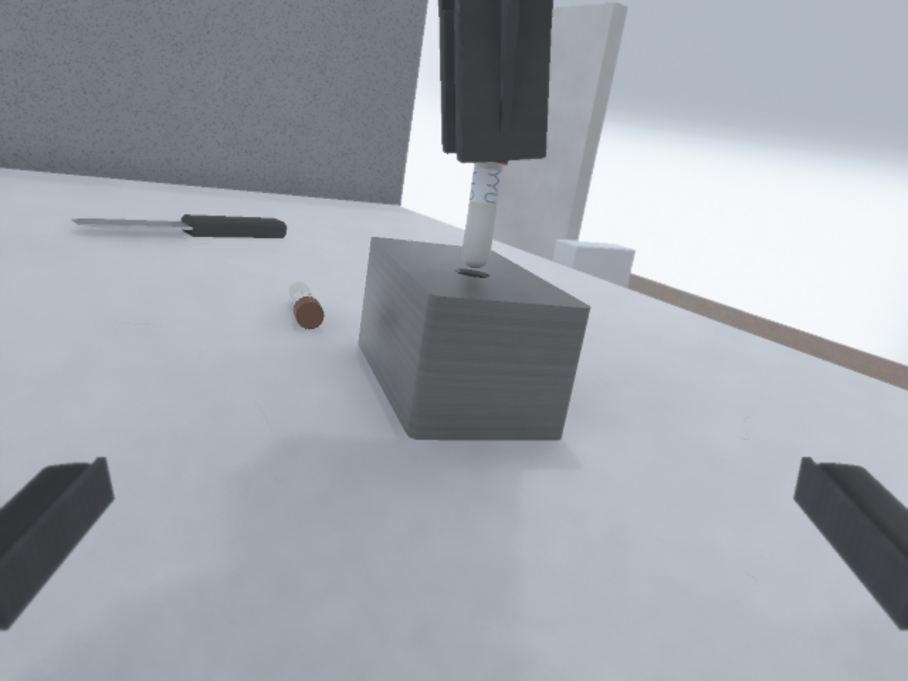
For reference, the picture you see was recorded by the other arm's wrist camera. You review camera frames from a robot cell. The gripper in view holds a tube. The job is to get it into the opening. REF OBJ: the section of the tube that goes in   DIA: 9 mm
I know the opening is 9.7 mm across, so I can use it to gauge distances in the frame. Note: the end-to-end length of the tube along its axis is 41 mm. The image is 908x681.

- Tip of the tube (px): (474, 267)
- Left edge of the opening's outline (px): (457, 270)
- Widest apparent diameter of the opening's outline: 31 px
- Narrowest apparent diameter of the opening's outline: 6 px
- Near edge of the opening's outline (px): (471, 276)
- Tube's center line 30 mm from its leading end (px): (488, 170)
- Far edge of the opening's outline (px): (472, 270)
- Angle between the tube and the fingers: 16°
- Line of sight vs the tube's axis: 85°
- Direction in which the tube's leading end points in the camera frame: [-0.14, 0.97, 0.20]
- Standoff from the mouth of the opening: 1.7 mm
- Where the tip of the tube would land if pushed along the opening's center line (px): (473, 273)
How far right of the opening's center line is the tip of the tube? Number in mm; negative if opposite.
0.3
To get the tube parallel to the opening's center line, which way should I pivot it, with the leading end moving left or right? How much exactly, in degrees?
Left, 1°
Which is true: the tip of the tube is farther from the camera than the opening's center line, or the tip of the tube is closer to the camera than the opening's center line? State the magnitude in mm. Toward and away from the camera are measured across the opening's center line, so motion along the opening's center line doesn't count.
Hard to tell from this view: probably between 6.0 mm closer and 5.0 mm farther. I'd look again from closer, or from another side.
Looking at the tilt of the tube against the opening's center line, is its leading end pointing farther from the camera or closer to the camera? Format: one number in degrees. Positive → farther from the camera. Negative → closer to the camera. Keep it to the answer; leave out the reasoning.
-5
